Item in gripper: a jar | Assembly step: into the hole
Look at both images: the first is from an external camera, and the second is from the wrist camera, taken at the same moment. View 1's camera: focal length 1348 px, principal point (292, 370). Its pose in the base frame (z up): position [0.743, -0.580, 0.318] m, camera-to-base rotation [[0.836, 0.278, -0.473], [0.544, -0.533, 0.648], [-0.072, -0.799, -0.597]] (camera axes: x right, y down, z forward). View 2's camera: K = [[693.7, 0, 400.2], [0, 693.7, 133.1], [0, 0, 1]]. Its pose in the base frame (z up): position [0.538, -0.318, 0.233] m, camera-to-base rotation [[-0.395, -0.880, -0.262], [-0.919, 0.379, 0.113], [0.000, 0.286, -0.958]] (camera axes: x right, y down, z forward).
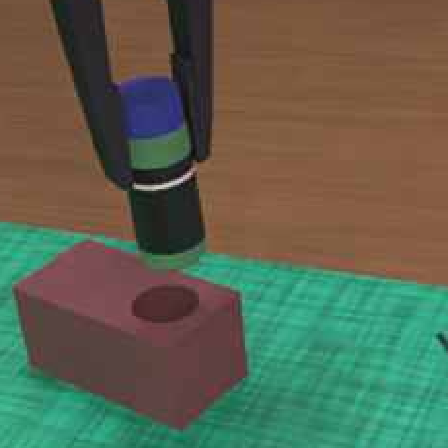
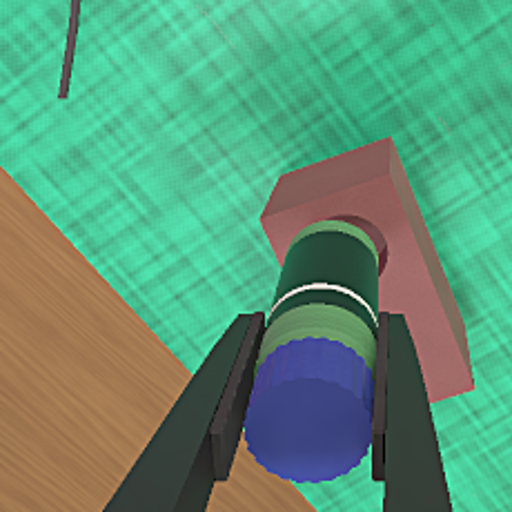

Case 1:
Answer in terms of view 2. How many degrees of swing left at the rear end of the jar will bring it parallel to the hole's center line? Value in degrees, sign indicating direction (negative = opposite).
1.8
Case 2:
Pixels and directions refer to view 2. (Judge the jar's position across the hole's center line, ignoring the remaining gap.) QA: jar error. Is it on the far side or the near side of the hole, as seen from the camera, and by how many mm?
Near side, 10.7 mm
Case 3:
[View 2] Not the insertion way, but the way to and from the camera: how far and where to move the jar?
10.7 mm farther from the camera
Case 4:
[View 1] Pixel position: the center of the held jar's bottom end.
(174, 255)
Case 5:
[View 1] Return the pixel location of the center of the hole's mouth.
(165, 303)
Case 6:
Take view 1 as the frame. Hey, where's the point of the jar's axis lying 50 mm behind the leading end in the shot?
(150, 129)
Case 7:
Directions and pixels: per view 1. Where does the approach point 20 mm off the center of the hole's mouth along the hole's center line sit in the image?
(158, 258)
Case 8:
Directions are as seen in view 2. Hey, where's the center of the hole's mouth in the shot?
(346, 253)
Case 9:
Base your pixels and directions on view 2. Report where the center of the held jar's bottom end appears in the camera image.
(332, 259)
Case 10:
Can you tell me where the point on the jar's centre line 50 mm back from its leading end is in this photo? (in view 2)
(315, 380)
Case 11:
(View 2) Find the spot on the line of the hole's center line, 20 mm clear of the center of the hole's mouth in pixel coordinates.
(341, 285)
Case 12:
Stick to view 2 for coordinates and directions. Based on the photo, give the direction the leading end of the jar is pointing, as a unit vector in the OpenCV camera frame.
[-0.03, -0.31, 0.95]
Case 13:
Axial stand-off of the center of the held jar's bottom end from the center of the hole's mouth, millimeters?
26.0 mm
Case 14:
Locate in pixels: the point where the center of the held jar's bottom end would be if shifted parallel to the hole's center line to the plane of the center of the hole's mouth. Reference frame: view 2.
(340, 219)
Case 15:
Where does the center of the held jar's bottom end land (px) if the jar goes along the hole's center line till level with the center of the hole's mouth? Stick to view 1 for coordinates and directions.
(183, 315)
